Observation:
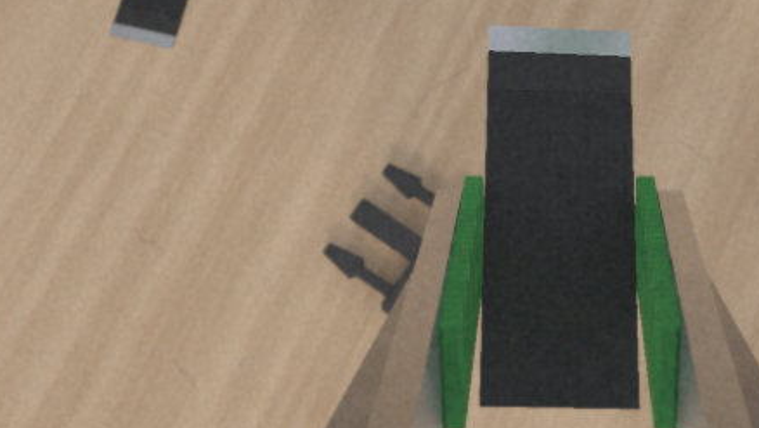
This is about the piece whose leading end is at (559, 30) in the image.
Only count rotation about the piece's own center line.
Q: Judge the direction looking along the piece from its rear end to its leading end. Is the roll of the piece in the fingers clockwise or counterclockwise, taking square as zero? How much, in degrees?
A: Clockwise, 5°
